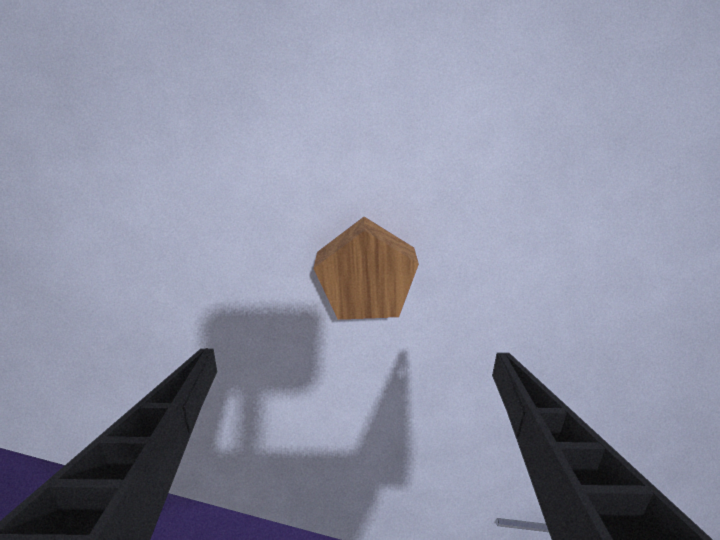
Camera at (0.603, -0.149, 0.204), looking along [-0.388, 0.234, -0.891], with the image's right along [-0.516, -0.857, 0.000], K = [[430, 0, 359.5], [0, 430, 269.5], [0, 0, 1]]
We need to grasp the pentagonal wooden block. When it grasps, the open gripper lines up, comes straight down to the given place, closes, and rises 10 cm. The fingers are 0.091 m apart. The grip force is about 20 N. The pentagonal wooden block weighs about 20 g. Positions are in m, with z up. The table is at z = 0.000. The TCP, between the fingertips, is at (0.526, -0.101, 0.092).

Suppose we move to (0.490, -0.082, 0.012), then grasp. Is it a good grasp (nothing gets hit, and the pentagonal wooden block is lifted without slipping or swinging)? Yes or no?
No

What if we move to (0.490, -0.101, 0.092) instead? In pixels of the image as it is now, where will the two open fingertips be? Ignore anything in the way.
(281, 429) and (534, 432)
